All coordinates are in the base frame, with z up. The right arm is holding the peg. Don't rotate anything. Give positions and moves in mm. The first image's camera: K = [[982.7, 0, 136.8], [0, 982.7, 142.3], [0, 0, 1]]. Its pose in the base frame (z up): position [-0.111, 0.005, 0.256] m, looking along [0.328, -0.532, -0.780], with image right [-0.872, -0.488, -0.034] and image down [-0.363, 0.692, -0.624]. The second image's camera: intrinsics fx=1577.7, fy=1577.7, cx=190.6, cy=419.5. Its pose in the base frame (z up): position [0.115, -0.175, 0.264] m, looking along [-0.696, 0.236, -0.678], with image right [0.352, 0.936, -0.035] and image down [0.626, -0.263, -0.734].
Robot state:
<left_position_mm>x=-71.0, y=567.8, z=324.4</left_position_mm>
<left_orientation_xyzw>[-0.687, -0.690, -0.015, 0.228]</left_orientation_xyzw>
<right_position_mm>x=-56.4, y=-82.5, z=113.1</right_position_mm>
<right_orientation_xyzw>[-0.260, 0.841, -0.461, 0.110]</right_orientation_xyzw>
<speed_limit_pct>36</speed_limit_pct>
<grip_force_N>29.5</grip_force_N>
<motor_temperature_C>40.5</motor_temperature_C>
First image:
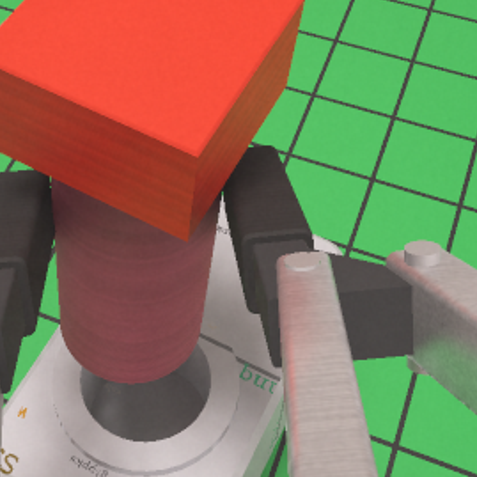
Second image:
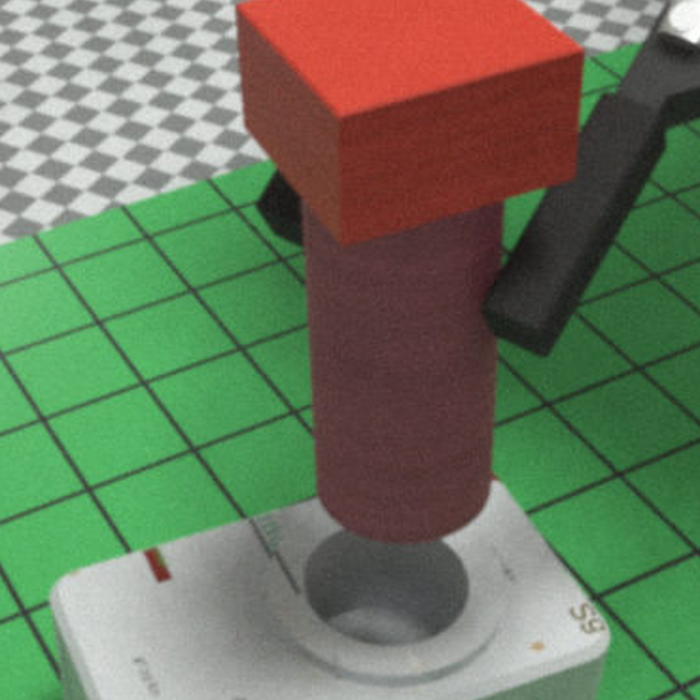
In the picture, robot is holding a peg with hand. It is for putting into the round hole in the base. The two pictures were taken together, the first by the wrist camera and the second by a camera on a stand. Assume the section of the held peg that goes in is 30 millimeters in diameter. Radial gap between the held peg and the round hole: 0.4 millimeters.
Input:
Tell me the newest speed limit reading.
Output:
36%
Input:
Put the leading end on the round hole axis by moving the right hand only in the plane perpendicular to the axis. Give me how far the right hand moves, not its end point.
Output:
x=-2.4, y=-0.6, z=0.0
